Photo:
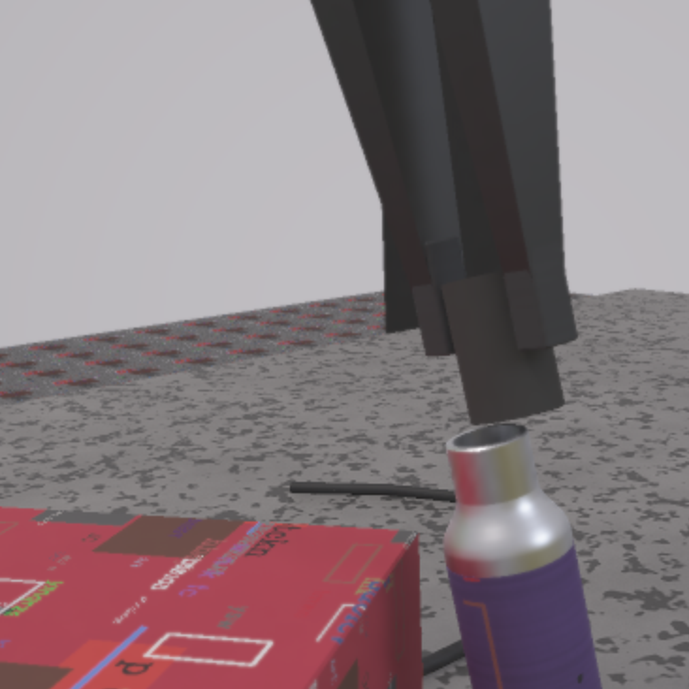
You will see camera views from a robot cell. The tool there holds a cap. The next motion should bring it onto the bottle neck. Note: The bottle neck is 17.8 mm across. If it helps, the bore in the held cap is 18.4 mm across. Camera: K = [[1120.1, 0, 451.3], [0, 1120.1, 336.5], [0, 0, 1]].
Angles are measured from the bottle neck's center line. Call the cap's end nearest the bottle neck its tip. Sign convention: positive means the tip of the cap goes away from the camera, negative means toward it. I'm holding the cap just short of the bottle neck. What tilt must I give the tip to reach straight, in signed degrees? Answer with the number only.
9.1
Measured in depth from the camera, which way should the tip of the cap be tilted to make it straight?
Away from the camera
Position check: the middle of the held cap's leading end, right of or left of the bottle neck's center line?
right
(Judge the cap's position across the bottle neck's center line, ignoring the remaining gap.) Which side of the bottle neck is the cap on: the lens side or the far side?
the far side
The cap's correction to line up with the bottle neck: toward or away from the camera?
Toward
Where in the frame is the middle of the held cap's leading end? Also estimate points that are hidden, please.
(518, 414)
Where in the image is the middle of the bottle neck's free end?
(486, 436)
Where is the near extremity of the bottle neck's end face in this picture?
(487, 447)
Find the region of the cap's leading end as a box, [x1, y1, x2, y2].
[470, 403, 565, 425]
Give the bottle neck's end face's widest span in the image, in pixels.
84 px
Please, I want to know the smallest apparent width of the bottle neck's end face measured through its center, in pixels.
22 px
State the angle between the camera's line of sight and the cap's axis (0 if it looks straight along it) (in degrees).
85.1 degrees
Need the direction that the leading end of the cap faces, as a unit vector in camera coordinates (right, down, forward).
[0.21, 0.98, 0.01]
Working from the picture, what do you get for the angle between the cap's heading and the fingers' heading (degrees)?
5.1 degrees
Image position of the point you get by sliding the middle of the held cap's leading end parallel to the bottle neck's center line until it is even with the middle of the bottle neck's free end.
(519, 422)
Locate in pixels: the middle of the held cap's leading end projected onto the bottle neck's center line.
(484, 428)
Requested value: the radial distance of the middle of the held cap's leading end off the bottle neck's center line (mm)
9.9 mm
